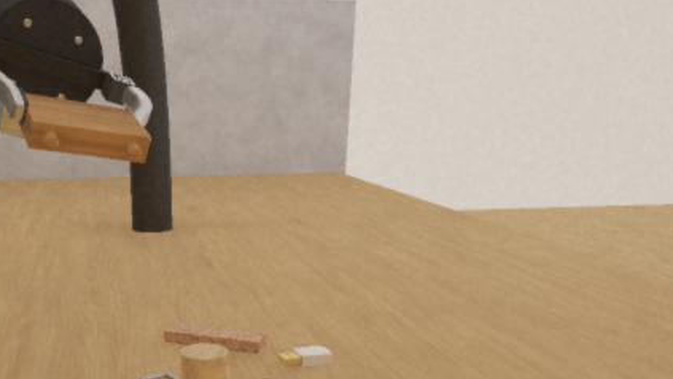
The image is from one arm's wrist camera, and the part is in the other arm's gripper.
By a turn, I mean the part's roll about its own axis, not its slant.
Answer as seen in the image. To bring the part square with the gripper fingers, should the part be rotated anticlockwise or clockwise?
clockwise
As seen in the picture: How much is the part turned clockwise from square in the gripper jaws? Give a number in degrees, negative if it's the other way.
-7
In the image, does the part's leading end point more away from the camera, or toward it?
toward
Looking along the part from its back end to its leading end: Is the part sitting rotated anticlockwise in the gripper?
no
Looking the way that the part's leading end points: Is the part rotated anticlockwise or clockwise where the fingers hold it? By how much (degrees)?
7 deg clockwise
